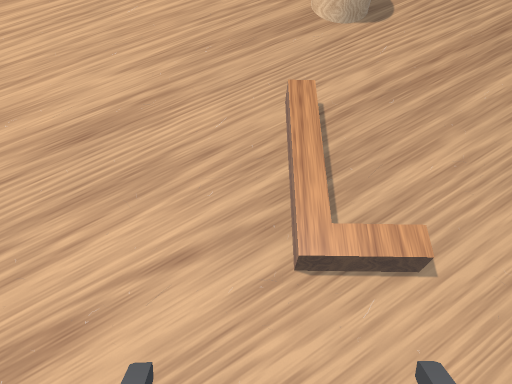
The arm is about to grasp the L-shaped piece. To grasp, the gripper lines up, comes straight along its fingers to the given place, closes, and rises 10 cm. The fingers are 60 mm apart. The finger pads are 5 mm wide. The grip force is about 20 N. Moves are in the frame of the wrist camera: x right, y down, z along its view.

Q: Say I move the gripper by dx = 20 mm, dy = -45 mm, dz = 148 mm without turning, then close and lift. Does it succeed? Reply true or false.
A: true

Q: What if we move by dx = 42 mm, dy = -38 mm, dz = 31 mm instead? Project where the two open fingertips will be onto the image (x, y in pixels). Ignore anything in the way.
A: (318, 197) and (510, 198)

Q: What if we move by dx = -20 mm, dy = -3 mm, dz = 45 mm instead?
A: (128, 301) and (304, 301)

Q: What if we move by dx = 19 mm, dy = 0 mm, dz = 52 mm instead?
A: (243, 303) and (408, 303)

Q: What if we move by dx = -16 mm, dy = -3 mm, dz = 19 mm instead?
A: (113, 325) and (330, 324)

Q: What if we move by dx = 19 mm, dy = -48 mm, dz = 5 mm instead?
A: (237, 156) and (485, 159)

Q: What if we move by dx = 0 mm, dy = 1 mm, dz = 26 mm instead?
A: (176, 334) and (379, 333)
